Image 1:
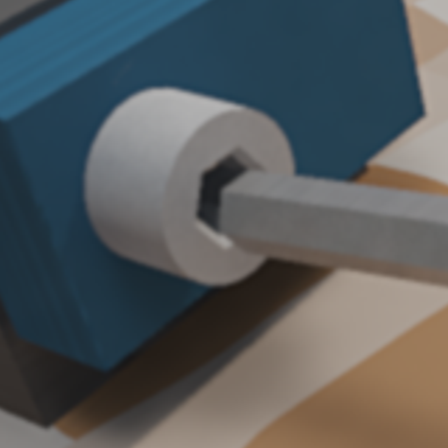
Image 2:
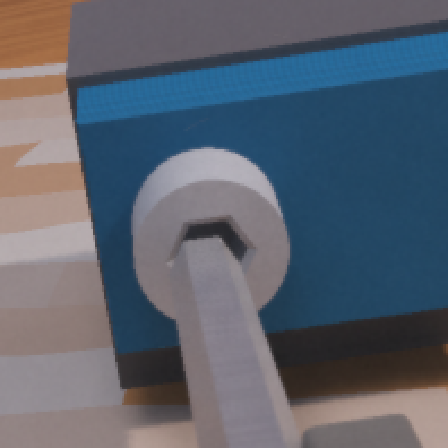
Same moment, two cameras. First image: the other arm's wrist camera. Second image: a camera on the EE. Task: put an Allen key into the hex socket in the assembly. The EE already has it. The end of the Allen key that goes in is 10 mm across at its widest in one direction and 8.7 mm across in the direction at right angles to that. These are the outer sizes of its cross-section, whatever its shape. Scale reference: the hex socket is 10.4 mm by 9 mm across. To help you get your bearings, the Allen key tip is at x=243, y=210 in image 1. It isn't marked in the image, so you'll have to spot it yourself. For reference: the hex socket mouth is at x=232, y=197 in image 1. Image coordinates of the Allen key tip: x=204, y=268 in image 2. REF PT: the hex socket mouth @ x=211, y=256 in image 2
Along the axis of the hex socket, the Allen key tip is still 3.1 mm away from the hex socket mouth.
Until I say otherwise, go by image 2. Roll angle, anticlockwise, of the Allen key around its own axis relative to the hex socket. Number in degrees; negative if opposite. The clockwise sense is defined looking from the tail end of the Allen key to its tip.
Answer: -1

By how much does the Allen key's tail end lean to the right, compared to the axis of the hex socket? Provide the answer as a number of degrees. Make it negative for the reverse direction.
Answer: 2

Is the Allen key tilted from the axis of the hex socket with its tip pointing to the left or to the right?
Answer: Left

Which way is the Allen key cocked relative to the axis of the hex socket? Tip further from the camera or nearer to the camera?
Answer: Further

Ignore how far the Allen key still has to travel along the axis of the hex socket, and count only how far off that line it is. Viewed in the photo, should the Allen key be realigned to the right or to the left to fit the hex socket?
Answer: Right

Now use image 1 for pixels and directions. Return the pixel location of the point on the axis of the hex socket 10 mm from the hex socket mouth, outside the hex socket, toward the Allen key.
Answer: x=294, y=216

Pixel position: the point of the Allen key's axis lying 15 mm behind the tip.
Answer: x=337, y=225

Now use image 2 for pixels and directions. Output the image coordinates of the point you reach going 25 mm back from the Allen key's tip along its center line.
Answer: x=219, y=327

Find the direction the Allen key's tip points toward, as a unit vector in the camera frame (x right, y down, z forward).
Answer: [-0.04, -0.49, 0.87]

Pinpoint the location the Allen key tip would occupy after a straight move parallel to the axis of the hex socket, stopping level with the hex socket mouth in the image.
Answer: x=202, y=259

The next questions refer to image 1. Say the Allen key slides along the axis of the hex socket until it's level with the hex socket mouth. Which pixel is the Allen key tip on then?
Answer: x=225, y=205
